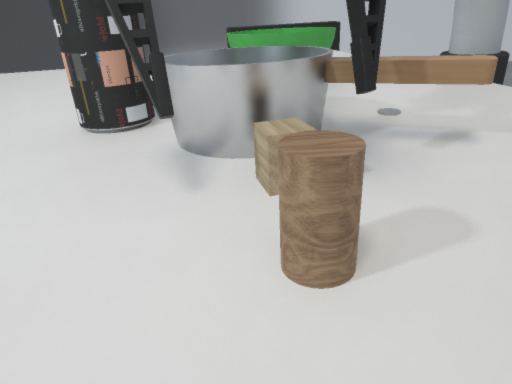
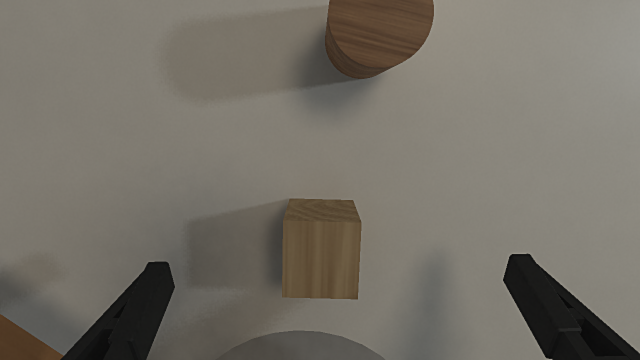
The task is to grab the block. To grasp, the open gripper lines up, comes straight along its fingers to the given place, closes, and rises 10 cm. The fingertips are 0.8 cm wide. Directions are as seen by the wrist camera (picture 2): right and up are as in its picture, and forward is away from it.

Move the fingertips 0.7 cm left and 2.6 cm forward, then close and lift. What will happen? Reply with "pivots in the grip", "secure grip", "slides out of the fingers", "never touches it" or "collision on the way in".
secure grip

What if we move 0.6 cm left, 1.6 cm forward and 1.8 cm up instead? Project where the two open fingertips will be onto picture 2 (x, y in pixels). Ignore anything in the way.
(170, 211) and (465, 205)
